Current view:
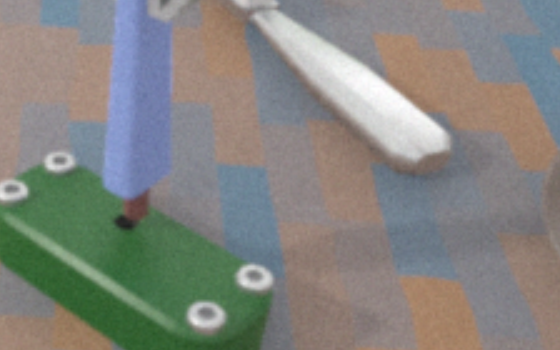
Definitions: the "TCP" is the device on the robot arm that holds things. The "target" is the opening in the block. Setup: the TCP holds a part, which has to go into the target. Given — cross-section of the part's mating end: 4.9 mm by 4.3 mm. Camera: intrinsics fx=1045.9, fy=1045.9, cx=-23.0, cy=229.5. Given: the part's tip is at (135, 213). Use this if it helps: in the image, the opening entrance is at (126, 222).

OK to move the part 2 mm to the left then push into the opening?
Not yet. Swing the part's rear end 3.3° to the right and 2.0° further from the camera, pivoting on its tip. Then make that move, and push it straight in.

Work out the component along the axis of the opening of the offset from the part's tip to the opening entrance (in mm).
3

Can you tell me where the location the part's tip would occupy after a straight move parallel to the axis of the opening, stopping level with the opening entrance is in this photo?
(134, 224)

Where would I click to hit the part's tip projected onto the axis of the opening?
(127, 211)

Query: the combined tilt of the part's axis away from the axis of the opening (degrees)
3.8
